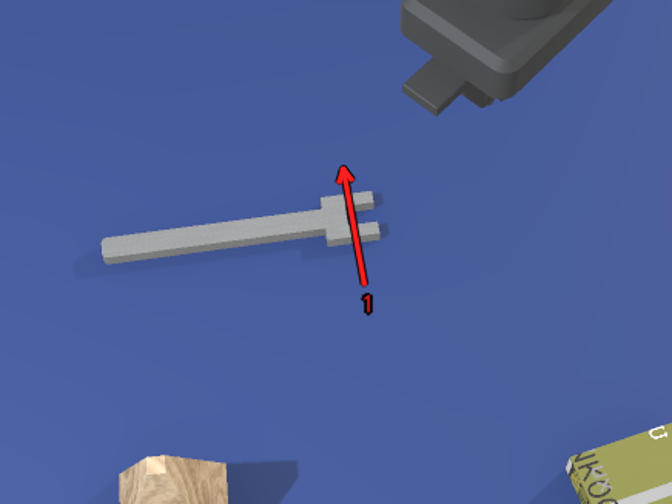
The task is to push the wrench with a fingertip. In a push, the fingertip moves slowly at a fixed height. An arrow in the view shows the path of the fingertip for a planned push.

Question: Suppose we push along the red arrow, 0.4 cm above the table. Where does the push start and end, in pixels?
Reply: From (364, 283) to (343, 168)

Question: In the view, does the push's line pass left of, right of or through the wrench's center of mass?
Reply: Right of it

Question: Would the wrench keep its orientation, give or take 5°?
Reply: No
